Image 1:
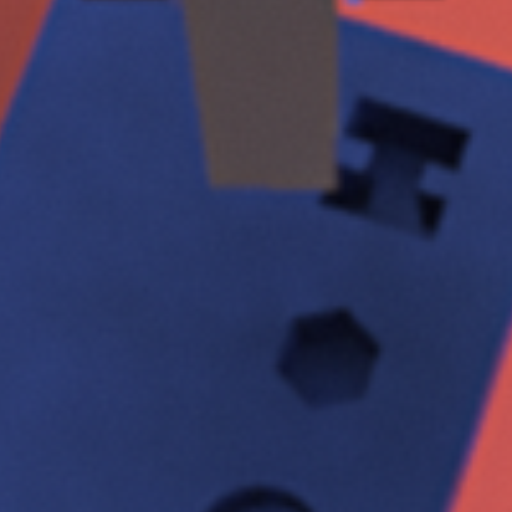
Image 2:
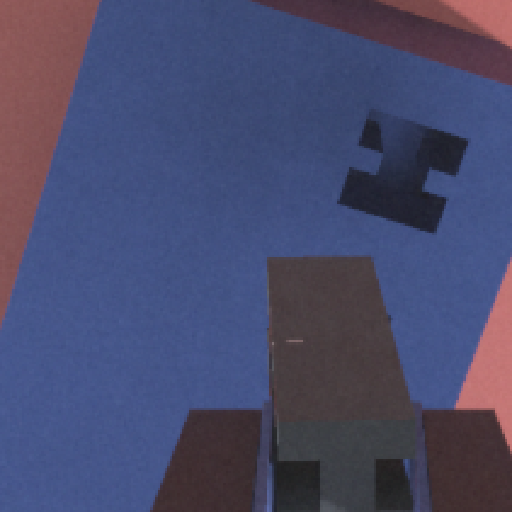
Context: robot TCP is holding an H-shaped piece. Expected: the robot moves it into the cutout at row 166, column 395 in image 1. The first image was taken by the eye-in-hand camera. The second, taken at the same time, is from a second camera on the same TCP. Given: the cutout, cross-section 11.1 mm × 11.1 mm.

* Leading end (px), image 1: (274, 129)
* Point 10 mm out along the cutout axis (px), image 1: (394, 134)
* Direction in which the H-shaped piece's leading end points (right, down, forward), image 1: [-0.06, 0.26, 0.97]
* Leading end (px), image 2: (319, 306)
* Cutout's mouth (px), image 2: (403, 171)
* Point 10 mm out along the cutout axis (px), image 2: (407, 198)
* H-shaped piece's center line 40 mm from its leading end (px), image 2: (343, 463)
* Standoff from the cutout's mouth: 28 mm
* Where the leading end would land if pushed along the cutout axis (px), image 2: (318, 218)
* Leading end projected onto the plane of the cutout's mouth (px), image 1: (294, 221)
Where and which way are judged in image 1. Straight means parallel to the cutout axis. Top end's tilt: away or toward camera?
away
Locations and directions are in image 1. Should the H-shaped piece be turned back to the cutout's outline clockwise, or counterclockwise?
clockwise
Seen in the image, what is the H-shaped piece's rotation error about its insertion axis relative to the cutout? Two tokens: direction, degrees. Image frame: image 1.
anticlockwise 19
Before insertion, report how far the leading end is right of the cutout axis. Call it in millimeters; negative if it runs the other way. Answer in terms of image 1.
-10
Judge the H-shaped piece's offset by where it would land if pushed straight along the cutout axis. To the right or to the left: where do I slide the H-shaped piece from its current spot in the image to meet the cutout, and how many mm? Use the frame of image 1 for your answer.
To the right, 10 mm
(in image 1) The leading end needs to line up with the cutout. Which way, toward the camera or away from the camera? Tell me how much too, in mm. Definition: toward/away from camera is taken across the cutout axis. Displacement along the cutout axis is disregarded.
Away, 4 mm
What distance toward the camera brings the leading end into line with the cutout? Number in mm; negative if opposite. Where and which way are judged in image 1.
-4
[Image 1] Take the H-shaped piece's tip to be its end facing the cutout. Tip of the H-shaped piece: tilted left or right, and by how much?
Left by 3°
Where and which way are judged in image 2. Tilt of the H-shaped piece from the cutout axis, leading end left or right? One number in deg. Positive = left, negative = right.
3
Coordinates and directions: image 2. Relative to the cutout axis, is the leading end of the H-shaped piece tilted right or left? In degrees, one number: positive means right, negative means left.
-3
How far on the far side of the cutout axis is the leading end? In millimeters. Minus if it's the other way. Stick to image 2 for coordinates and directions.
4
